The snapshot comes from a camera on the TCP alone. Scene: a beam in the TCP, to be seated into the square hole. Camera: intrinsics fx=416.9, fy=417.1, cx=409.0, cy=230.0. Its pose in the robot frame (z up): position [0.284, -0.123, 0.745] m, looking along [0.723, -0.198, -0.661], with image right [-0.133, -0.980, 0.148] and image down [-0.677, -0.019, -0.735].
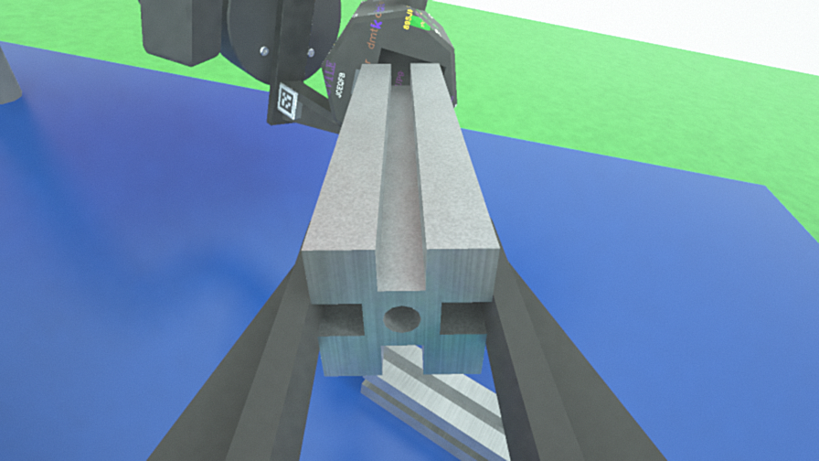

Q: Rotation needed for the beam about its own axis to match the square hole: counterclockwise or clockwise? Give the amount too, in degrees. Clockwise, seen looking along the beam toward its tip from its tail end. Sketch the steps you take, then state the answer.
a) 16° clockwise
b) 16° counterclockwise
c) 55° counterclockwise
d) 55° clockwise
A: Across its tip, its midline runs from (364, 102) to (437, 101)
Matched to the square hole, that would run from (365, 92) to (435, 111)
So it's rolled about 16° counterclockwise
So: a
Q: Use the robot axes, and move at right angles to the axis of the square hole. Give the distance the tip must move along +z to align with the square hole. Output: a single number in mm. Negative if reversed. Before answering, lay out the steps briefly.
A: Move right ≈ 2.0 mm, along [-0.10, -0.98, 0.18]
Move to the far side ≈ 3.1 mm, along [-0.15, -0.16, -0.98]
z: 2.0 × 0.18 + 3.1 × -0.98 = -2.7 mm
So: -2.7
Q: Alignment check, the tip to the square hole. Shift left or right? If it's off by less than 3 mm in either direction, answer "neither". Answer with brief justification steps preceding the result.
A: Tip at (401, 102), square hole at (405, 90)
Gap along the axis ≈ 26.6 mm
Pushed straight in, it lands at (400, 84)
Its miss has a component of 4.2 px left
Scale that way ≈ 2.14 px/mm
Offset = 4.2 / 2.14 = 2.0 mm
So: neither
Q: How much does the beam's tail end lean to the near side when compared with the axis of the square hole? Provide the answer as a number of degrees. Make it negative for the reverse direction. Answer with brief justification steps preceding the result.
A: Tip at (401, 102)
50 mm back along its center line: (401, 151)
If it were straight, that would be at (402, 152)
The difference has a component of 1.3 px to the near side
At about 2.97 px/mm, that's 1.3 / 2.97 = 0.4 mm
Its tail end leans asin(0.4 / 50) = 0° that way
So: 0
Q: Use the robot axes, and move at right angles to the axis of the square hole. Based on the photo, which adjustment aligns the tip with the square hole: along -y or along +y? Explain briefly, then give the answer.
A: Move right ≈ 2.0 mm, along [-0.10, -0.98, 0.18]
Move to the far side ≈ 3.1 mm, along [-0.15, -0.16, -0.98]
y: 2.0 × -0.98 + 3.1 × -0.16 = -2.5 mm
So: -y
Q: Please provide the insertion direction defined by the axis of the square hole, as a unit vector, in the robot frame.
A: [0.98, -0.13, -0.13]
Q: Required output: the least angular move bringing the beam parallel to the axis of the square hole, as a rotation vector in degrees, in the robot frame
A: [0, 0, 0]
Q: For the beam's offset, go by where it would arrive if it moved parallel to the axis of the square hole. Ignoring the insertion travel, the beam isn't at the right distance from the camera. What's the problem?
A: It's too close to the camera.
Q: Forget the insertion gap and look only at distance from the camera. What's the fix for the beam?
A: Move it away from the camera.
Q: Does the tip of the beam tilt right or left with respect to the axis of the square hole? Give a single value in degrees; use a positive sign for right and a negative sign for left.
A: 0
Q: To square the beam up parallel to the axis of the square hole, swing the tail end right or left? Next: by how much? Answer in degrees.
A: 0°
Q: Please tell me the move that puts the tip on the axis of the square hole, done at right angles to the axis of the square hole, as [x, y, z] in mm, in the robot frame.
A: [-0.7, -2.4, -2.7]
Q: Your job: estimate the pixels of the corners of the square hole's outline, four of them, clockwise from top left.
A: (381, 47), (446, 66), (426, 129), (366, 112)
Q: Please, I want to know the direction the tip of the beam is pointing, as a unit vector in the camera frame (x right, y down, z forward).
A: [-0.02, -0.56, 0.83]
